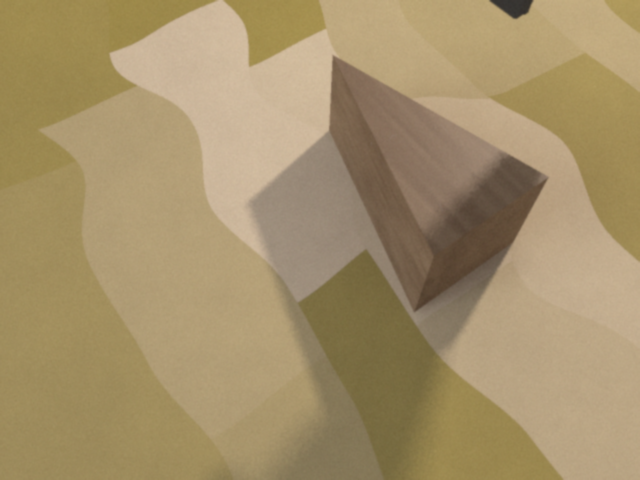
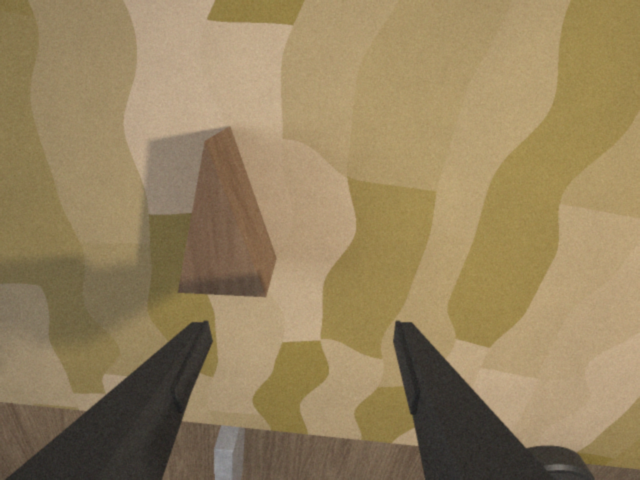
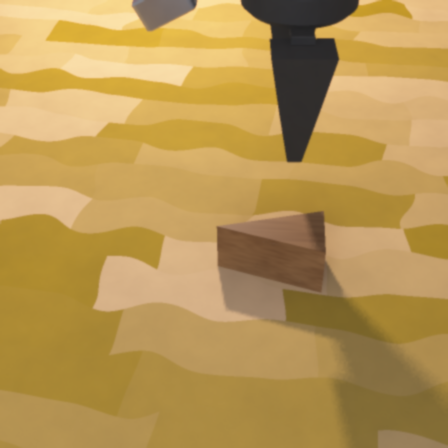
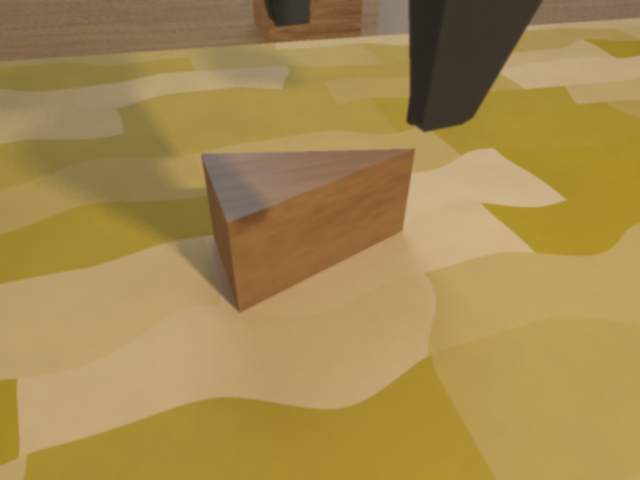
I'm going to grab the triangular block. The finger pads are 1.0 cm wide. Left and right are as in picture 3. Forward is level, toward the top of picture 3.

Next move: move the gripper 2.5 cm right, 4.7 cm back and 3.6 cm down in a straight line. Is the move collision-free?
Yes.
